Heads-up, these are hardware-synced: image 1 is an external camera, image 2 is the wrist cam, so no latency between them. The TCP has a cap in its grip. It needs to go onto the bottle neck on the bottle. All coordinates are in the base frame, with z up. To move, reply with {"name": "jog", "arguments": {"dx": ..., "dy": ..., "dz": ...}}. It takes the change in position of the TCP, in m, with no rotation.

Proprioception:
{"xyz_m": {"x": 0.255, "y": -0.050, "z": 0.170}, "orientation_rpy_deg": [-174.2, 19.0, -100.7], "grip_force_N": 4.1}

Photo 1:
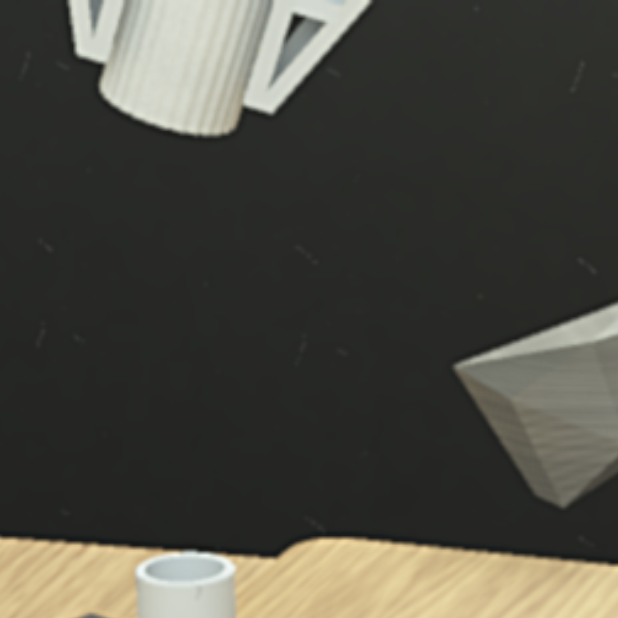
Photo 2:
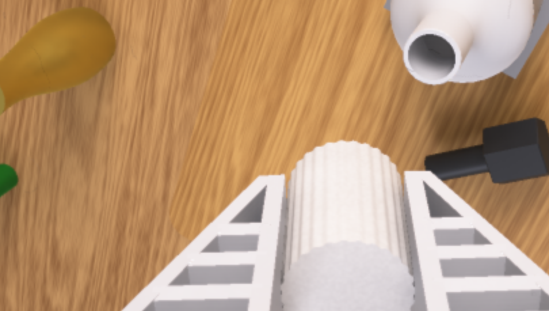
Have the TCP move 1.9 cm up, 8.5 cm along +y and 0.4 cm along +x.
{"name": "jog", "arguments": {"dx": 0.004, "dy": 0.085, "dz": 0.019}}
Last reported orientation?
[-174.2, 19.0, -100.7]
